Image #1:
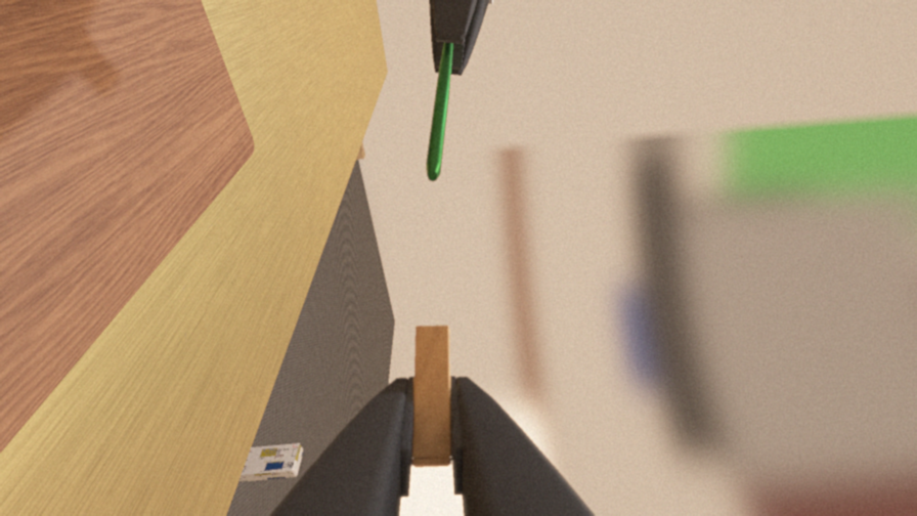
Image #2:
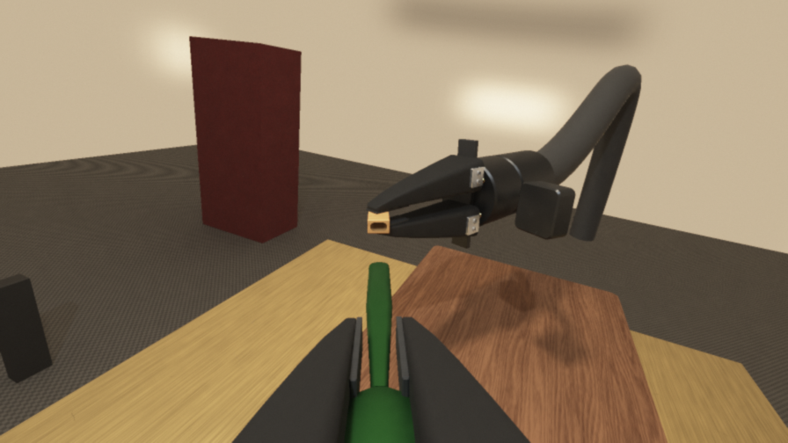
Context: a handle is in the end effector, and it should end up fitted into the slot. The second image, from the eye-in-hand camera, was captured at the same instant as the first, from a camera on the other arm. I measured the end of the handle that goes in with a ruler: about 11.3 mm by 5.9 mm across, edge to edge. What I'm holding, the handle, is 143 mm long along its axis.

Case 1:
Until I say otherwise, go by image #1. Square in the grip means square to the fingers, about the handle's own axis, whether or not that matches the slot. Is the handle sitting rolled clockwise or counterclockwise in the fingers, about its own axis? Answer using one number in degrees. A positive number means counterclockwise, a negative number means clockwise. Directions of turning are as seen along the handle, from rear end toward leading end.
0

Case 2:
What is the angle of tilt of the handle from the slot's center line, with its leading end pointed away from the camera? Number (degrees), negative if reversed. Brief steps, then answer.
Leading end at (432, 176)
50 mm back along its center line: (443, 87)
If it were straight, that would be at (432, 86)
The difference has a component of 0.0 px toward the camera
At about 1.83 px/mm, that's 0.0 / 1.83 = 0.0 mm
Its rear end leans asin(0.0 / 50) = 0° that way
=> 0

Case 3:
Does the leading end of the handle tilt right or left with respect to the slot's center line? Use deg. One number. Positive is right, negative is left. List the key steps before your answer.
Leading end at (432, 176)
50 mm back along its center line: (443, 87)
If it were straight, that would be at (432, 86)
The difference has a component of 10.4 px right
At about 2.25 px/mm, that's 10.4 / 2.25 = 4.6 mm
Its rear end leans asin(4.6 / 50) = 5° that way, so its leading end points left
=> -5

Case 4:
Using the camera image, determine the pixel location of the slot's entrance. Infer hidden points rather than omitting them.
(432, 332)

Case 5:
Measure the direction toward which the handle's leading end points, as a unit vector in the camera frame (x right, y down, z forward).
[-0.06, 0.88, -0.48]

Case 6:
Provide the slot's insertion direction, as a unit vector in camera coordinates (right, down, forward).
[0.03, 0.88, -0.47]

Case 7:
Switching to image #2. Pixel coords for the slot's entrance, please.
(378, 226)

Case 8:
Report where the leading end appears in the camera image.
(379, 265)

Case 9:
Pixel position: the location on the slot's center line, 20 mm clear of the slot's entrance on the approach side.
(378, 236)

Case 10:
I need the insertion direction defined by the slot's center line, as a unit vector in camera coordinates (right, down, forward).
[-0.05, -0.31, 0.95]

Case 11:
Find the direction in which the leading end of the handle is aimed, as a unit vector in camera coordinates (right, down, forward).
[-0.05, -0.22, 0.97]

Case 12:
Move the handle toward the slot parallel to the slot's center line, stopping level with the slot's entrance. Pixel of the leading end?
(378, 227)

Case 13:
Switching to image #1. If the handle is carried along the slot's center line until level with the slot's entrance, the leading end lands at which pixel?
(431, 332)

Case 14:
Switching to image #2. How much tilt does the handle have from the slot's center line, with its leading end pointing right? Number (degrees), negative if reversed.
0
